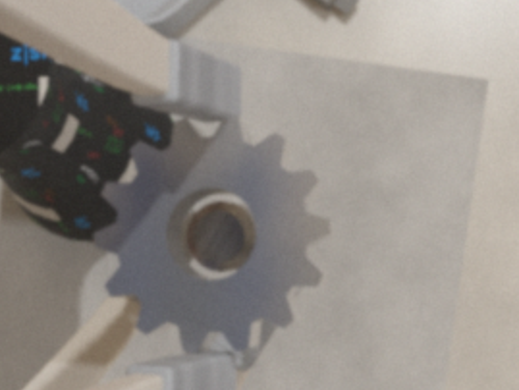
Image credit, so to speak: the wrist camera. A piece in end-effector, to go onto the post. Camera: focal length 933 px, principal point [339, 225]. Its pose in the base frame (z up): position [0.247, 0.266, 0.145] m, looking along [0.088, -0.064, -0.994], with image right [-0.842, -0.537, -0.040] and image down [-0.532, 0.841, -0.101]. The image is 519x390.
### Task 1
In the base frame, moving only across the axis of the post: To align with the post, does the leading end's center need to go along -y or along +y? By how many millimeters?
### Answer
1 mm +y

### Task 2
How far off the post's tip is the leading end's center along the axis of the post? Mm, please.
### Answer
Unclear from nearly end-on: probably 7 to 25 mm. A look from the side would help.
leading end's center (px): [222, 236]

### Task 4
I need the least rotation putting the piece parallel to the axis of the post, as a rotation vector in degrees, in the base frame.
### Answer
[-2, -1, 0]

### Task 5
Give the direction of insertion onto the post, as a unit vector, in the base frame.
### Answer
[0.00, -0.10, -1.00]
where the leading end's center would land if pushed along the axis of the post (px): [234, 237]
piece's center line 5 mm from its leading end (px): [216, 235]
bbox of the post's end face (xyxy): [193, 210, 244, 262]

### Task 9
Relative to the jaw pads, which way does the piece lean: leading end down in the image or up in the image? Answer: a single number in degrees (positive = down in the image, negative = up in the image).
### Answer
3

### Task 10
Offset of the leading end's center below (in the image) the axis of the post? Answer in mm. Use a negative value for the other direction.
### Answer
0
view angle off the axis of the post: 13°
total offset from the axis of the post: 3 mm
